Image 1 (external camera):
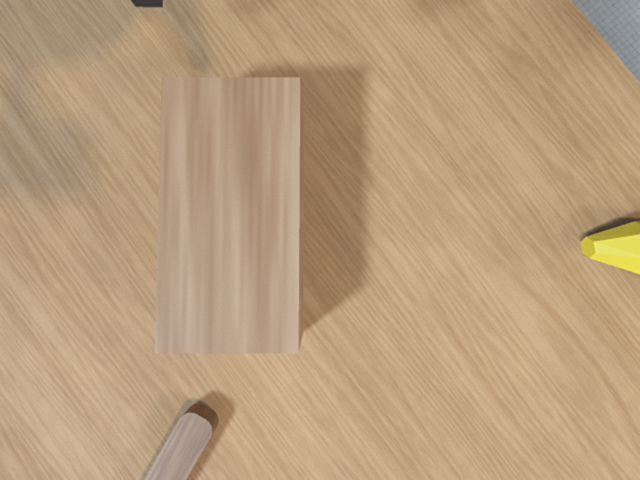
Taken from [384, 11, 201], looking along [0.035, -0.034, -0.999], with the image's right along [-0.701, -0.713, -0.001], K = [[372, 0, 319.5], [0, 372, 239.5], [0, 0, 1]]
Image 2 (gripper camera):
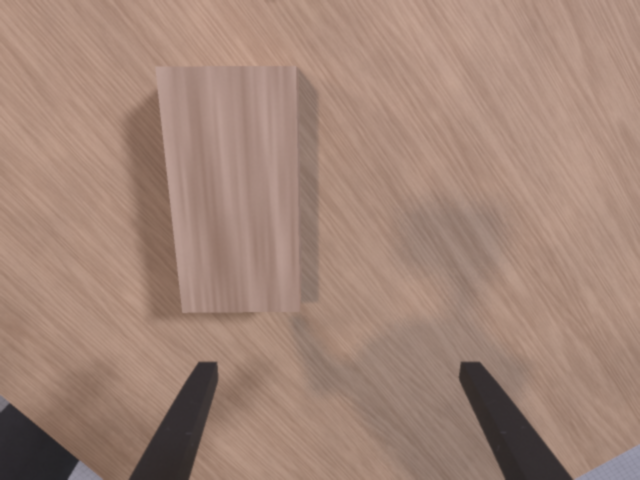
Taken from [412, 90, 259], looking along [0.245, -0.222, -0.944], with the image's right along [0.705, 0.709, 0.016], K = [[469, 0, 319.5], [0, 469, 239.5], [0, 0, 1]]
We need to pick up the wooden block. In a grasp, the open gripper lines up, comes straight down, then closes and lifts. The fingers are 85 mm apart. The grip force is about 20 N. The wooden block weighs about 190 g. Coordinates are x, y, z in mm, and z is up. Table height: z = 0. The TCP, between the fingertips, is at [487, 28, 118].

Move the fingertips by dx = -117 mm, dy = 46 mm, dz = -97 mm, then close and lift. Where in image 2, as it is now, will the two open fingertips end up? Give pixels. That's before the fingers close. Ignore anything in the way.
[130, 34] and [315, 36]

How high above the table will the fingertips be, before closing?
22 mm

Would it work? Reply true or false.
false
